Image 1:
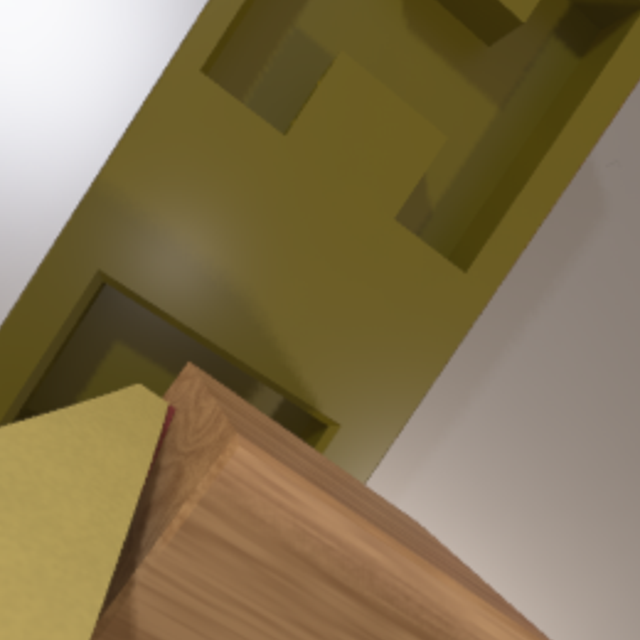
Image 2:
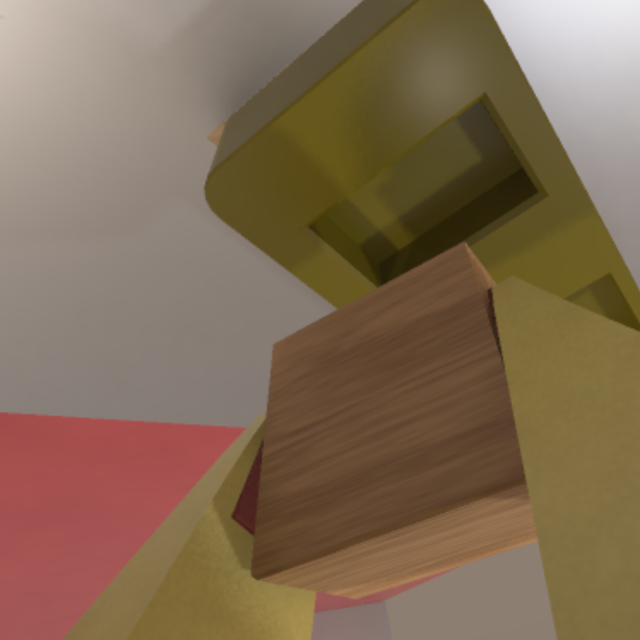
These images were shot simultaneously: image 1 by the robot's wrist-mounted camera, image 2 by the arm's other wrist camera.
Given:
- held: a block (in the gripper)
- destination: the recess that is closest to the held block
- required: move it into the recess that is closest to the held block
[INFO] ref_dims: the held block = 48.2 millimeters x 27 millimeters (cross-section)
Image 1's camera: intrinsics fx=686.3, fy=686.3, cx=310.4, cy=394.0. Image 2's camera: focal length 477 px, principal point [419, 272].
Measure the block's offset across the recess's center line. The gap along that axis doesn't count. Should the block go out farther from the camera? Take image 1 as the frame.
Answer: No
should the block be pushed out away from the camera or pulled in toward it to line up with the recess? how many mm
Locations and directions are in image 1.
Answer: pulled in toward the camera, 9.9 mm
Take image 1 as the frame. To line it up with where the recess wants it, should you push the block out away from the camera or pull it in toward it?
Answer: Pull in
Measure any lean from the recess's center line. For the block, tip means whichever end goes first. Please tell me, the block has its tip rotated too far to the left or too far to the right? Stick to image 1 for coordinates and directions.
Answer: Too far to the left.
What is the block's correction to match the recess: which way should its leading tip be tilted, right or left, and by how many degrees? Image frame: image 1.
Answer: Right, 4 degrees
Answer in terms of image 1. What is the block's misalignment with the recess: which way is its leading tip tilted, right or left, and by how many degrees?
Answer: Left, 4 degrees
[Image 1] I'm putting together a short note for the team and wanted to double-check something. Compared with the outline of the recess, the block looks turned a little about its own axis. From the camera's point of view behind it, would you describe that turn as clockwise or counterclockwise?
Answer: Clockwise
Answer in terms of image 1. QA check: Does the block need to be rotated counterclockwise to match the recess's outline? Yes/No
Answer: Yes
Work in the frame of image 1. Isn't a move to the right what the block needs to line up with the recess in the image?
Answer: No
